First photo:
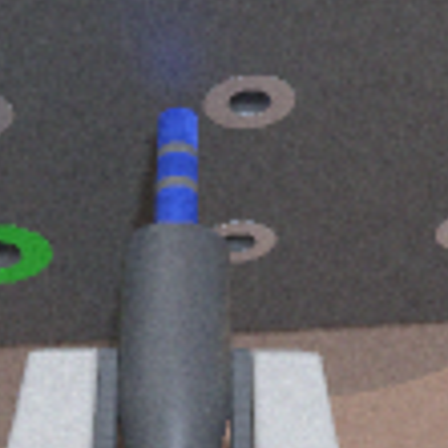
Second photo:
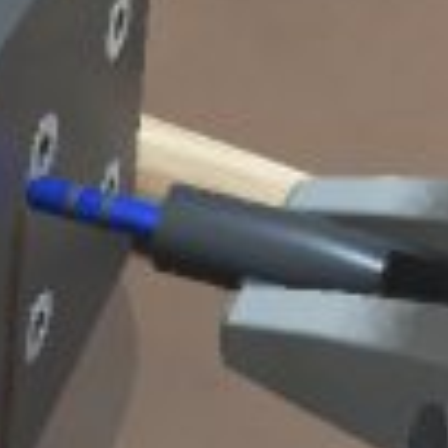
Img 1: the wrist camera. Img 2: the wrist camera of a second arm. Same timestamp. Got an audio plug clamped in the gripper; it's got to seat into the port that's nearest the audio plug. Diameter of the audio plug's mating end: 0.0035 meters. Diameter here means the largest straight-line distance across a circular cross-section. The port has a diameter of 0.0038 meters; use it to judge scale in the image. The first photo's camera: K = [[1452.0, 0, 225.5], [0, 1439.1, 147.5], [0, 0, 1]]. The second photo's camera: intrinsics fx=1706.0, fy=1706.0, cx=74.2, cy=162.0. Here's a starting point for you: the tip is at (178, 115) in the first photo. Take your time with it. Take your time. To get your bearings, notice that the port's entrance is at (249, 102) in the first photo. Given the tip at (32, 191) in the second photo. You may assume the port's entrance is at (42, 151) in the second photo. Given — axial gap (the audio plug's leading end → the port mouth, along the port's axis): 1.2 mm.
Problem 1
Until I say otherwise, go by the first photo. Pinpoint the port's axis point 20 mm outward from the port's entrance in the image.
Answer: (272, 305)
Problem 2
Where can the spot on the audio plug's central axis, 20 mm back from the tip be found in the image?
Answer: (175, 315)
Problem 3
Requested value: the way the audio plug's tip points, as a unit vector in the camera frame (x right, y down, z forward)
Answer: [-0.01, -0.79, 0.61]
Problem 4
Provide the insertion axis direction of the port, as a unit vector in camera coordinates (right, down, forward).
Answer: [-0.08, -0.83, 0.56]
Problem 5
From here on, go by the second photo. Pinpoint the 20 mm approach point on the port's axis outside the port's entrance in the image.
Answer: (237, 199)
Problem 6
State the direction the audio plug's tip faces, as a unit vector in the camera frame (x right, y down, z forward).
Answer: [-0.92, -0.23, 0.33]
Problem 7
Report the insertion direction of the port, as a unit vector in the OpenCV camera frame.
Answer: [-0.94, -0.23, 0.24]
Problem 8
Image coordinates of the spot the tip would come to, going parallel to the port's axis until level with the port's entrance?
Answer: (20, 188)
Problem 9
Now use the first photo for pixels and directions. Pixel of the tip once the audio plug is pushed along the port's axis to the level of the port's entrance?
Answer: (177, 104)
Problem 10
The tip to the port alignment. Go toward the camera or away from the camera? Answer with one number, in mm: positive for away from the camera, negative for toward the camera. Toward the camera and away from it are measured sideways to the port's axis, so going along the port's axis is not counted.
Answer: +0.7
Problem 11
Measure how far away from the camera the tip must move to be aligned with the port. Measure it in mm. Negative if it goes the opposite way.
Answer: +0.7
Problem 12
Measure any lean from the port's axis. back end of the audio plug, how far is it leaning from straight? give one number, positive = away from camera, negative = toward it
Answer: -4°
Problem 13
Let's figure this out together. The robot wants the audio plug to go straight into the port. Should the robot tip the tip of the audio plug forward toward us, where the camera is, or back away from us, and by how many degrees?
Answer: Forward toward us, 4 degrees.
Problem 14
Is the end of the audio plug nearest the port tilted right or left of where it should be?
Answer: right
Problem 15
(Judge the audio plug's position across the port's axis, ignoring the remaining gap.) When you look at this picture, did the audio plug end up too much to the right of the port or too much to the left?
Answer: left
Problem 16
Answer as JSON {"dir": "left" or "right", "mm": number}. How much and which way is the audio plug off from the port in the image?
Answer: {"dir": "left", "mm": 6.2}
